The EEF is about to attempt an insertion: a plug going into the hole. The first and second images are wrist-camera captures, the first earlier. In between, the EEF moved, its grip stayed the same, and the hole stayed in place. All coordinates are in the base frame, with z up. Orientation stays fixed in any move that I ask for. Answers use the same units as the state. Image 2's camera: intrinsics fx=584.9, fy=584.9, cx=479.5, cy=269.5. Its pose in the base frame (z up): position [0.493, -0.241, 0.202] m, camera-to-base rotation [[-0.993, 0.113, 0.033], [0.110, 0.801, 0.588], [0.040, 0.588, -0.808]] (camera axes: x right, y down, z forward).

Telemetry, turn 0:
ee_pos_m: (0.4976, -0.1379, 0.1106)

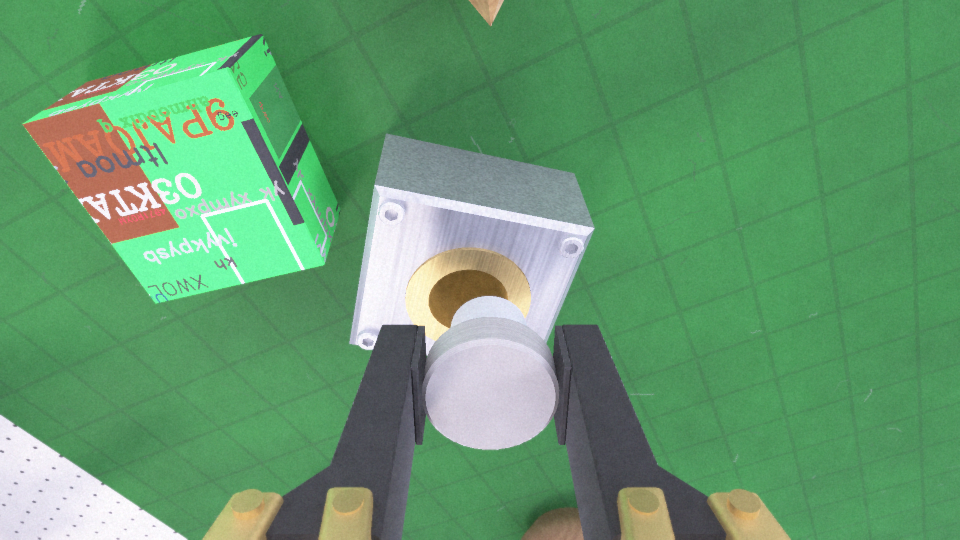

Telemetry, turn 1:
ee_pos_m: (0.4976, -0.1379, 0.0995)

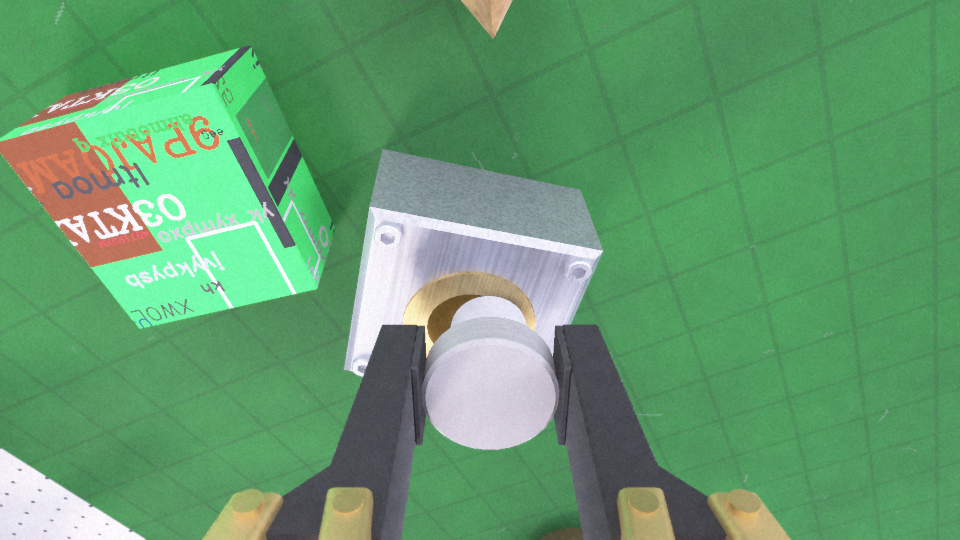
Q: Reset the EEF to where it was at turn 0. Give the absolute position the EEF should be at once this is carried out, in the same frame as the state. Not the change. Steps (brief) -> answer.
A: Now at (0.4976, -0.1379, 0.0995)
Move by (0.0000, 0.0000, 0.0111)
x: 0.4976 + 0.0000 = 0.4976
y: -0.1379 + 0.0000 = -0.1379
z: 0.0995 + 0.0111 = 0.1106
Answer: (0.4976, -0.1379, 0.1106)
